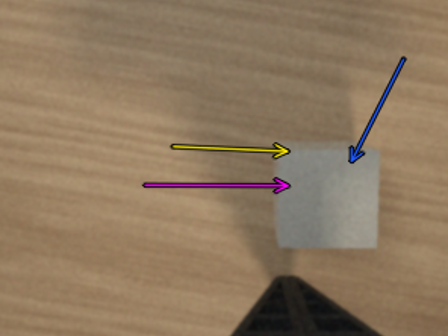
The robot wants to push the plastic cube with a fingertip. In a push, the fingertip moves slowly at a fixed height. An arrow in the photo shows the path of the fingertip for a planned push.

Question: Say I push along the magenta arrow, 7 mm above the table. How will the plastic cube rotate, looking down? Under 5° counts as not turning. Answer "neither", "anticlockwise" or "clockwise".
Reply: neither
